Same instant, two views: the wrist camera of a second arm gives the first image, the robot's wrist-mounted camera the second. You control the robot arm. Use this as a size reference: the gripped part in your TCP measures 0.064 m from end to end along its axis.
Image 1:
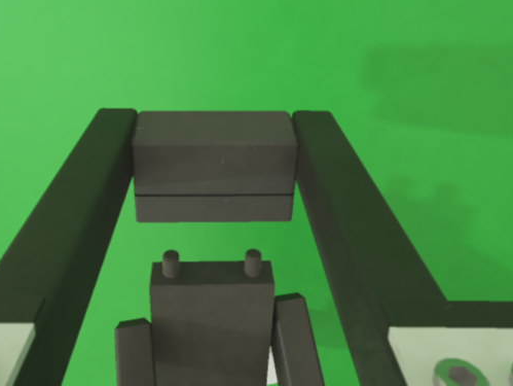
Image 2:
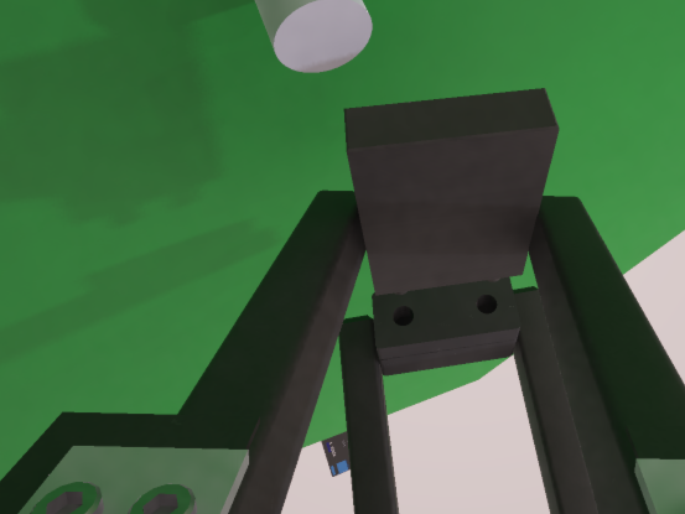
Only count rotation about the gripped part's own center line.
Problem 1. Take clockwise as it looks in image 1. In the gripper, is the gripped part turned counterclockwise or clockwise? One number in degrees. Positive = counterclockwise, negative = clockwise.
-10
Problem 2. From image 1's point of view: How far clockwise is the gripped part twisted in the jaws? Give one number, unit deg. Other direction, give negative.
10
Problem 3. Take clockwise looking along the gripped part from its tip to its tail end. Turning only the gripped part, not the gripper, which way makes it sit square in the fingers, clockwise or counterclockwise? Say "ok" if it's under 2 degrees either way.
Counterclockwise
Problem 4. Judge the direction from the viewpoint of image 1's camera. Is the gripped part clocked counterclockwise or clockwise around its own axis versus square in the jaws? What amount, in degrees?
Clockwise, 10 degrees
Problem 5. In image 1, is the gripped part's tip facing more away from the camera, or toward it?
Toward
